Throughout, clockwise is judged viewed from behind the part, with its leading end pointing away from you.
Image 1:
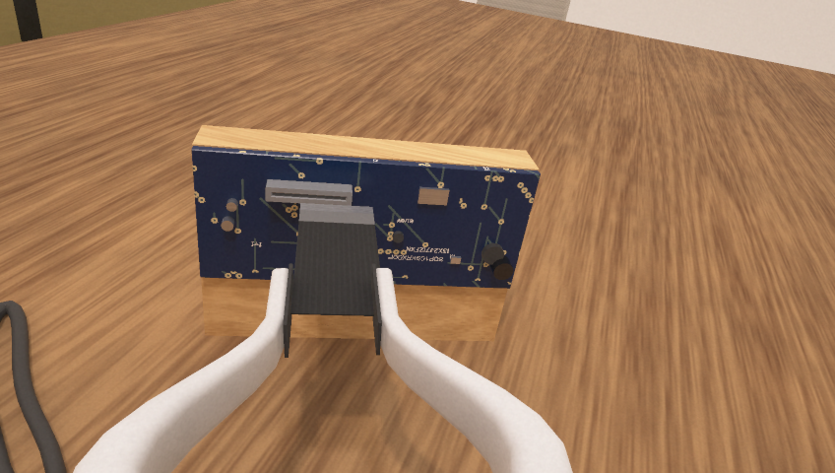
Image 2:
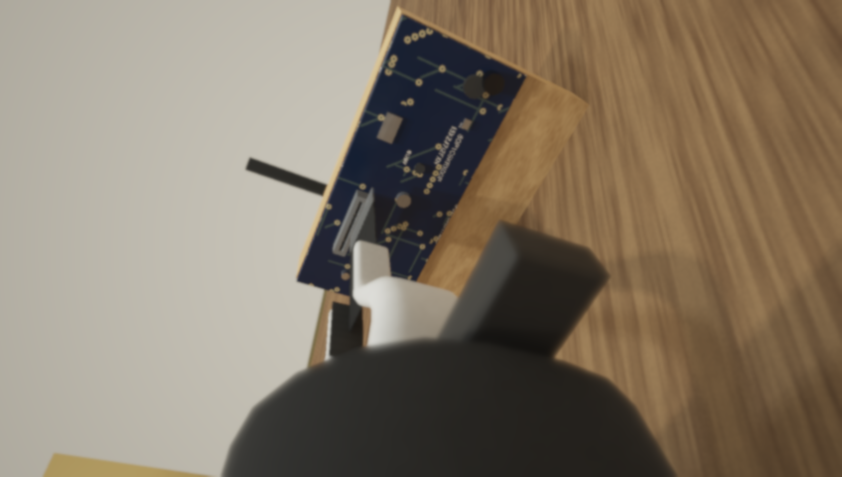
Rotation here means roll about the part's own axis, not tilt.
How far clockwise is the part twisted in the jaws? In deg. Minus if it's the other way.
3
